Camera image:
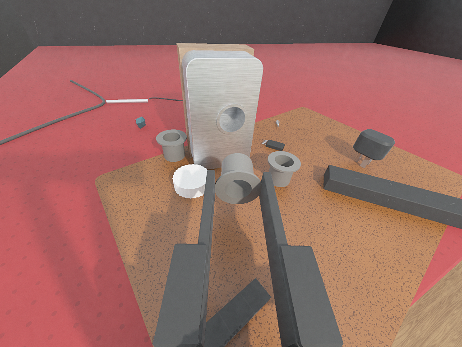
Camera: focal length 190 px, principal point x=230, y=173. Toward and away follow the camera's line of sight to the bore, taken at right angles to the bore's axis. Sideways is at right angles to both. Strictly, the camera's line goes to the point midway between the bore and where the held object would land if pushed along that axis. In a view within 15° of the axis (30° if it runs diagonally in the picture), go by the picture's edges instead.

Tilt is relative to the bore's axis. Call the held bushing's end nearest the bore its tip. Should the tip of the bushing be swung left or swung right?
It should be swung left.

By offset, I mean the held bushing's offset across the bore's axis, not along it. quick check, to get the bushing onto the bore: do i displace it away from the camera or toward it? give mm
toward the camera, 9 mm

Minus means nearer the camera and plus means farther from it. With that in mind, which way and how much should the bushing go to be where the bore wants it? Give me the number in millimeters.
-9 mm

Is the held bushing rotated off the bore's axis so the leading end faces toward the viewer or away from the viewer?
away

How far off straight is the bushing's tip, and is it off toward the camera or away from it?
7°, away from the camera

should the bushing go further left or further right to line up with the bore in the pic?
further right

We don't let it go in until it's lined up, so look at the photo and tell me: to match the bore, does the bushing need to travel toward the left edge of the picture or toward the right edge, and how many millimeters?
Toward the right edge, 17 mm

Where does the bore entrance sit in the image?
x=232, y=120

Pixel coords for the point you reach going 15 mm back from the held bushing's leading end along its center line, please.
x=237, y=177

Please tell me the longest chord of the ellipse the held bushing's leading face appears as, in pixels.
31

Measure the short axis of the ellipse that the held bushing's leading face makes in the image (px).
23

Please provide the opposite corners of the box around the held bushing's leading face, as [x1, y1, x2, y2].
[221, 153, 252, 176]

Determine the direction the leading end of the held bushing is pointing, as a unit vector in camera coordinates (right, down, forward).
[-0.01, -0.68, 0.73]

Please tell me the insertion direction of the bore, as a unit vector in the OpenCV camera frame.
[-0.29, -0.65, 0.70]

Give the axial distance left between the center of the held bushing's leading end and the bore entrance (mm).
53

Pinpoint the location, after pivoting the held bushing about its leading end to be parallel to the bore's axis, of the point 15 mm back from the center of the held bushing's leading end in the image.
x=242, y=176

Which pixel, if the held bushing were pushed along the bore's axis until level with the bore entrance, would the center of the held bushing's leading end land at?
x=221, y=134
